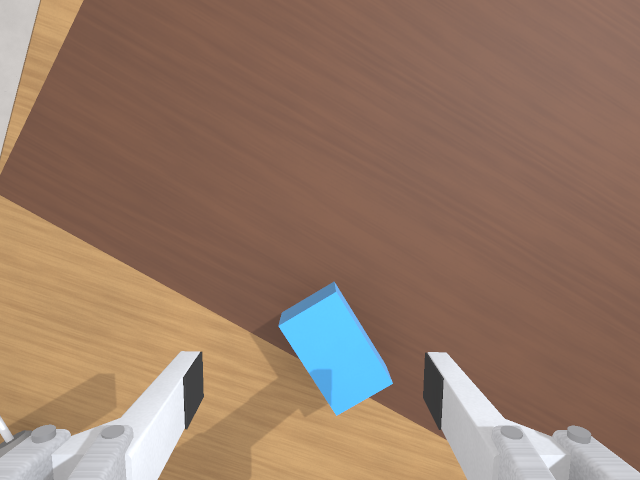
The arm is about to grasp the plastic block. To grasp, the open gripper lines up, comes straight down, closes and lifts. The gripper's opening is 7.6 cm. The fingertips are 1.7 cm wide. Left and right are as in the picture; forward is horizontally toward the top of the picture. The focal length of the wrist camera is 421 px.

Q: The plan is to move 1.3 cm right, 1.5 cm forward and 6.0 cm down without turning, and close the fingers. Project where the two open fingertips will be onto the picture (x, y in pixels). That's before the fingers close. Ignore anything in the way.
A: (261, 287) and (419, 288)

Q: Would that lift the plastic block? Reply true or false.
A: false

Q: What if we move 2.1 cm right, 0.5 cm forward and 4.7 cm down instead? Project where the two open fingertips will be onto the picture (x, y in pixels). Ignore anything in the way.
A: (276, 317) and (444, 317)

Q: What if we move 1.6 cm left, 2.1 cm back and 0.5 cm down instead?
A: (163, 422) and (373, 423)
